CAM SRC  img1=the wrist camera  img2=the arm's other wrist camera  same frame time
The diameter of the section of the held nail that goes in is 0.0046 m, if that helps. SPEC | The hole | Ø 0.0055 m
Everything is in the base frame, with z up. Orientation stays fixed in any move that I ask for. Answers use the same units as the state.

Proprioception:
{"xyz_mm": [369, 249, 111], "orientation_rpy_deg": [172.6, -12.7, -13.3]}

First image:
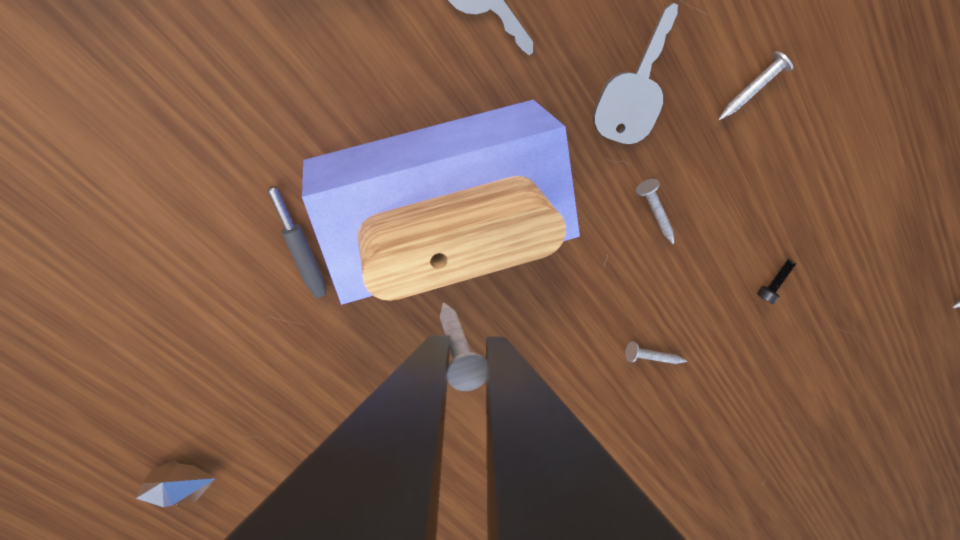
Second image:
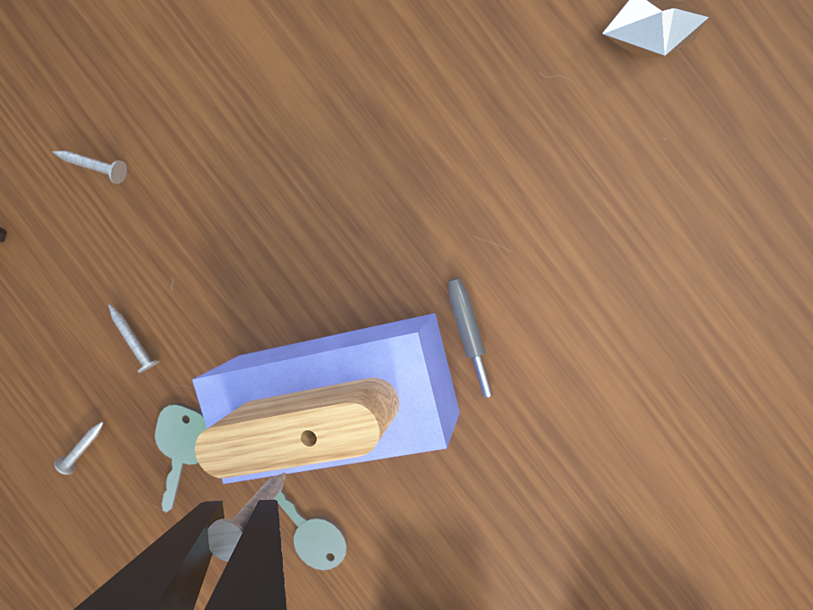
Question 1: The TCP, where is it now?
[369, 249, 111]

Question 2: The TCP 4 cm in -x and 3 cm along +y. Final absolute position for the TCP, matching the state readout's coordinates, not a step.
[329, 279, 111]
